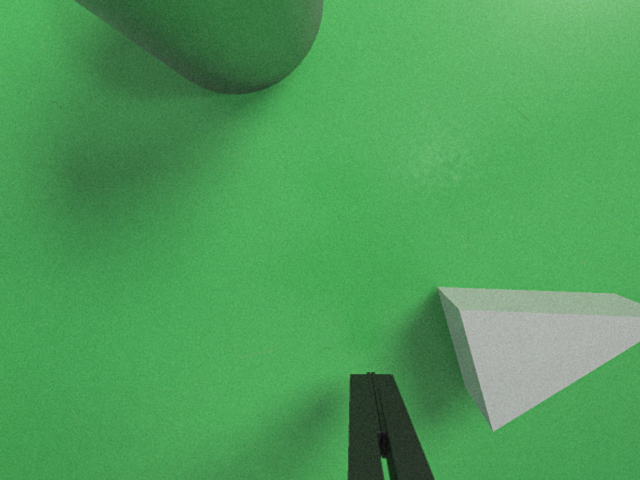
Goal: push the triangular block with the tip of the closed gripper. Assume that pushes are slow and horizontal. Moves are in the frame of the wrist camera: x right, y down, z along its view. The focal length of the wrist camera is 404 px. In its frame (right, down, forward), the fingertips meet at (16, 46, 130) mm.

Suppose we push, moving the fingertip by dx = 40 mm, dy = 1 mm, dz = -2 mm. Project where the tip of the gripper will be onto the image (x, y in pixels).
(498, 387)

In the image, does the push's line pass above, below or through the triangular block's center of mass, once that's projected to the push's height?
Below it

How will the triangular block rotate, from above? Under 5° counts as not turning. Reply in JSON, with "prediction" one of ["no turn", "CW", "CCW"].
{"prediction": "CCW"}
